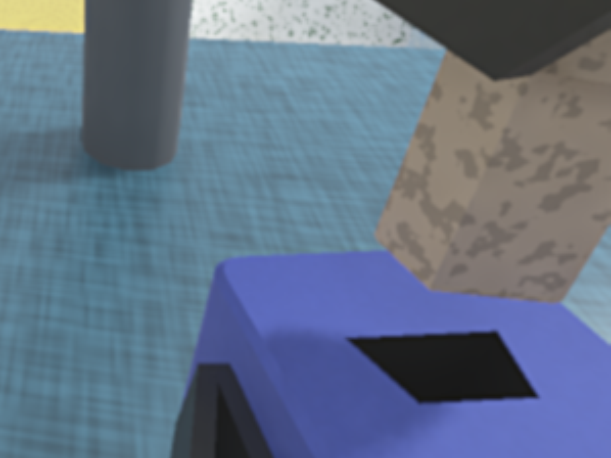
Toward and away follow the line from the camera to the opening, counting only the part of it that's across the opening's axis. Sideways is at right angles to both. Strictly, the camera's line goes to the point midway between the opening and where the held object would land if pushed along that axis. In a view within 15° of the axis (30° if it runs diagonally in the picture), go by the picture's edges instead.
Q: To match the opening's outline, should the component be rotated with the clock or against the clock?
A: against

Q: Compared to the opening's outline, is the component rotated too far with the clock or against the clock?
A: with

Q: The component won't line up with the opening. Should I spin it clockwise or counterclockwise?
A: Spin it 13° counterclockwise.

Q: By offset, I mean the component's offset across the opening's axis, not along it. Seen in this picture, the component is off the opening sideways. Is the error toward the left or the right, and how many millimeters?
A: Toward the left, 1.4 mm

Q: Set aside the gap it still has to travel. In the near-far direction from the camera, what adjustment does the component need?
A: Move it nearer the camera.

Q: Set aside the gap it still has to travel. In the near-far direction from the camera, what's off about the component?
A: It's too far from the camera.
